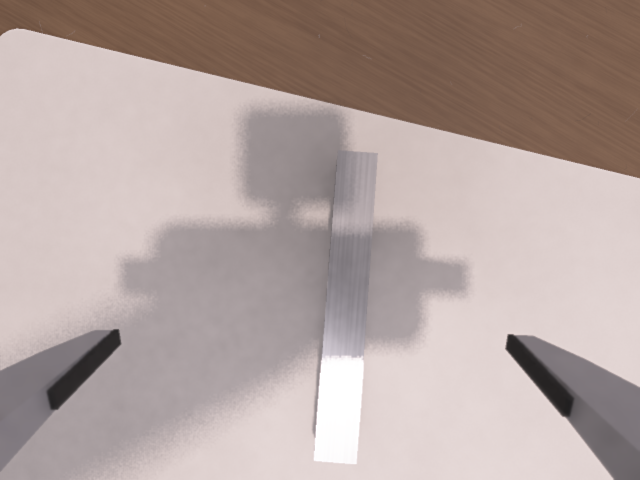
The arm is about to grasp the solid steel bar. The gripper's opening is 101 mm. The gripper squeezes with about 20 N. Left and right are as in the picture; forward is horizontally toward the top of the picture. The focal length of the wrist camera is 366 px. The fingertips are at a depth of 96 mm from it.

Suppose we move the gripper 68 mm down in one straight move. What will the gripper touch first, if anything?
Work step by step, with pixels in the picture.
Path of the gripper's tip: (312, 338) to (316, 308)
Height above the table: 80 mm to 12 mm
Nothing is in the way.
Answer: Nothing
